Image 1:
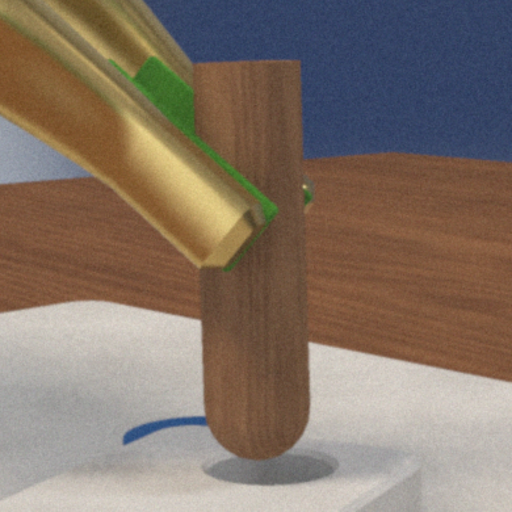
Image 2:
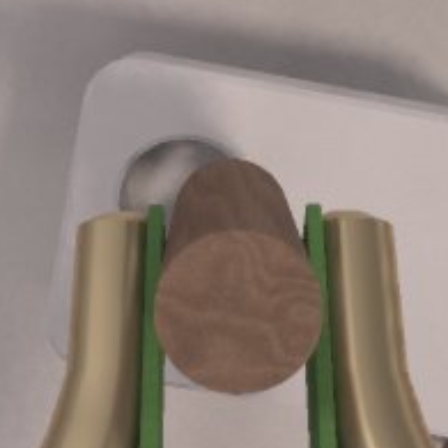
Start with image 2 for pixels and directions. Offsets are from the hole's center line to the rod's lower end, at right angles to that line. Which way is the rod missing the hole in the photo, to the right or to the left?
It's missing it to the right.
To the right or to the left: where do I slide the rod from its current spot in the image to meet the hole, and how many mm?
To the left, 6.3 mm
